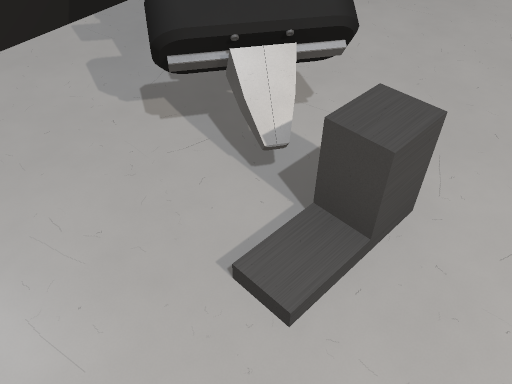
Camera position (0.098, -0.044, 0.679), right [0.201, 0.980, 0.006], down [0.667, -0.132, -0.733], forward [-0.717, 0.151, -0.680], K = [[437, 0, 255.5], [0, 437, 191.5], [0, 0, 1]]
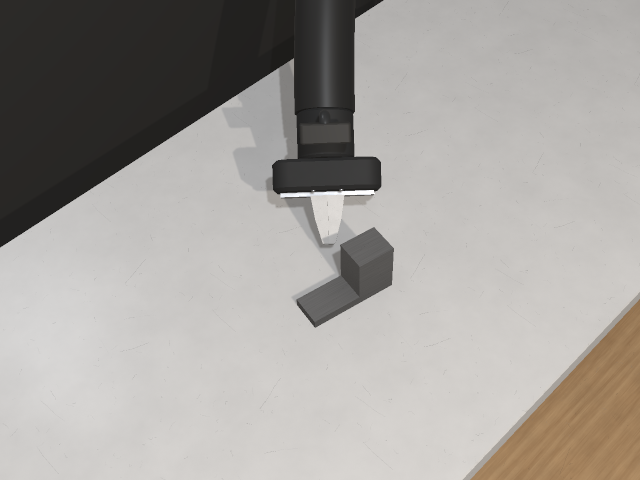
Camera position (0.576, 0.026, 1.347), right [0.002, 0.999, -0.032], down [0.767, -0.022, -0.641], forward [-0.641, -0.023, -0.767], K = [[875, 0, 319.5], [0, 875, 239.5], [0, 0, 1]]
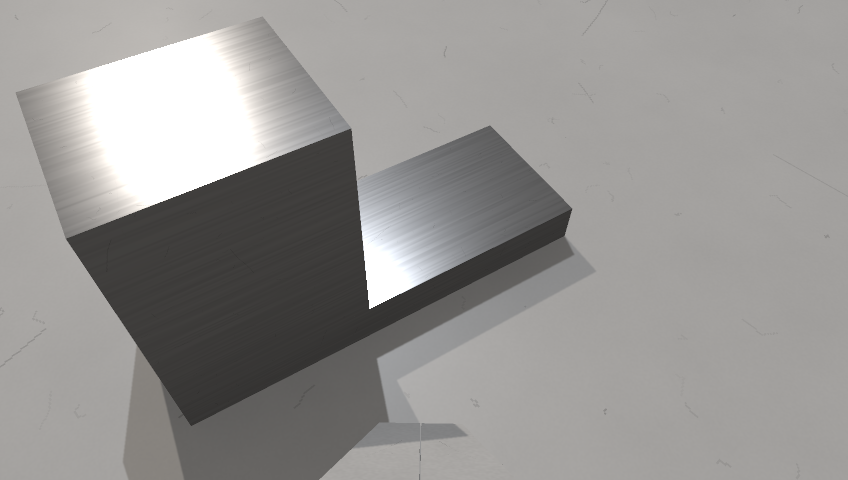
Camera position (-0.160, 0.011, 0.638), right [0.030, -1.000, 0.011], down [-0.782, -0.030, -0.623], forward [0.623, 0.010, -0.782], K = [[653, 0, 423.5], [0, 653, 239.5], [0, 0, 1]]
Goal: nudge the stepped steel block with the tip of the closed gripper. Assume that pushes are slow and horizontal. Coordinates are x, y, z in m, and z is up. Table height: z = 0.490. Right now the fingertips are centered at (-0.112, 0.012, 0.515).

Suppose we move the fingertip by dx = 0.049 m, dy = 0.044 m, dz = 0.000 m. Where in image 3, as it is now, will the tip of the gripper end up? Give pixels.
(241, 237)

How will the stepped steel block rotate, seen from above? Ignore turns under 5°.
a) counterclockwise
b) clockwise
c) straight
b

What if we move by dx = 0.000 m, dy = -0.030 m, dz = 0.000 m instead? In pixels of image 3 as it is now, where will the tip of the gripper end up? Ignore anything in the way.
(577, 447)

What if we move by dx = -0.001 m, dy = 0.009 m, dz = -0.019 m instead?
(376, 476)

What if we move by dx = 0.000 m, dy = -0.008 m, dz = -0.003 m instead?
(462, 449)

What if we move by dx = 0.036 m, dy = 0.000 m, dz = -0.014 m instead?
(425, 318)

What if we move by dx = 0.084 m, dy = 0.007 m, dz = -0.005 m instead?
(406, 155)

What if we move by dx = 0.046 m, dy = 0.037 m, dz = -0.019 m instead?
(281, 293)

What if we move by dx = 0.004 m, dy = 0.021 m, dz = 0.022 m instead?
(297, 362)
